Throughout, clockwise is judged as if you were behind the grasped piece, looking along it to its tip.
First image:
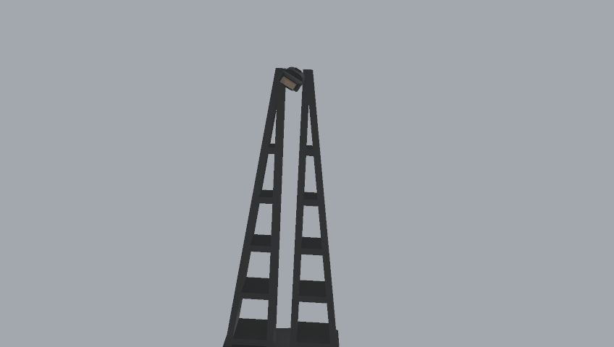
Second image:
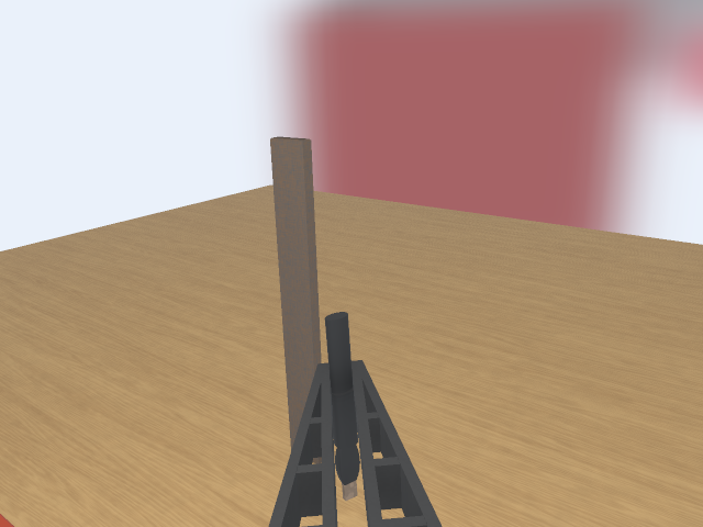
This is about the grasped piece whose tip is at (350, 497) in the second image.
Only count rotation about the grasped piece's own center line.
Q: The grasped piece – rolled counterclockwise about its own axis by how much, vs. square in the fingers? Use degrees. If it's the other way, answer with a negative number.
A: 29
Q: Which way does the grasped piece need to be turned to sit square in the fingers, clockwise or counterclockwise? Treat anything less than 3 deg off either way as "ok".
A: Clockwise
